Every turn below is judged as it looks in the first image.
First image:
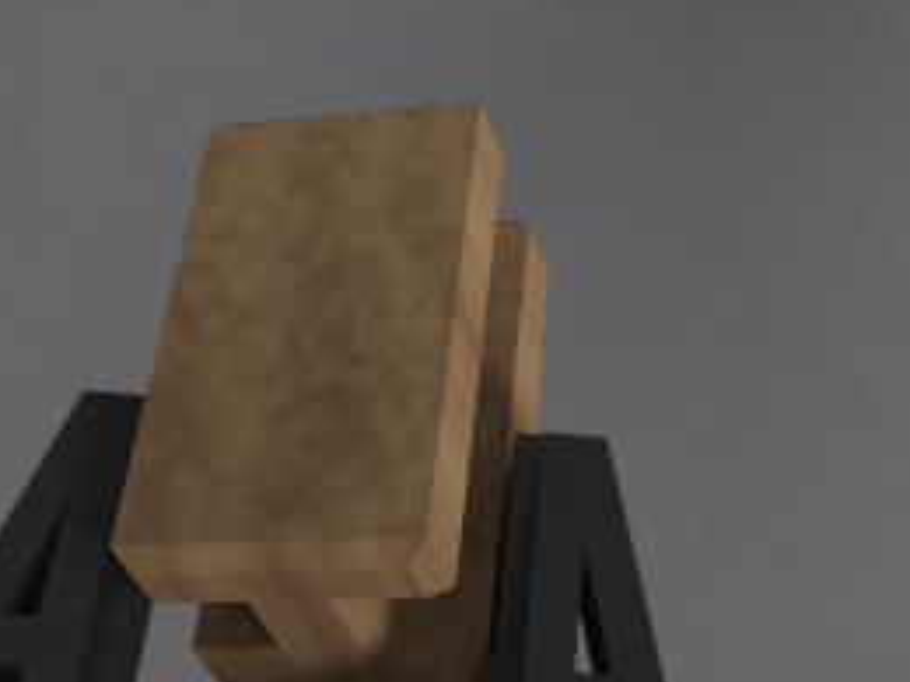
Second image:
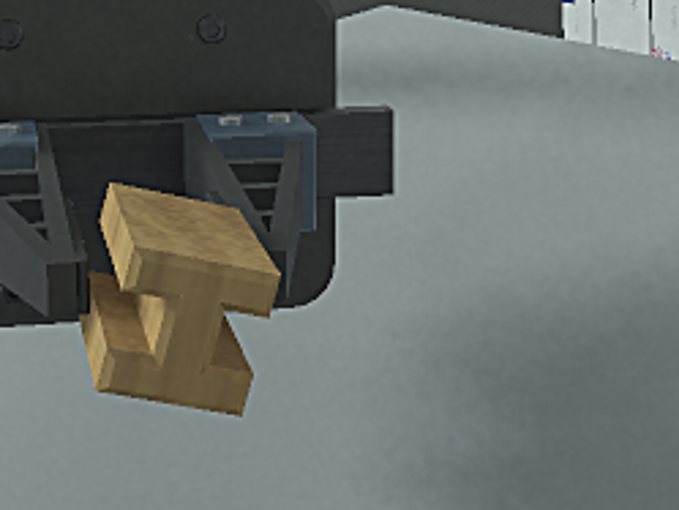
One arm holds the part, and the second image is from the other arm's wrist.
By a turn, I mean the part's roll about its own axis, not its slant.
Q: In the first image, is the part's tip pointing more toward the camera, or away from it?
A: away

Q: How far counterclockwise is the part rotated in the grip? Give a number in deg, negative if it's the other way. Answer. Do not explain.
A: +15
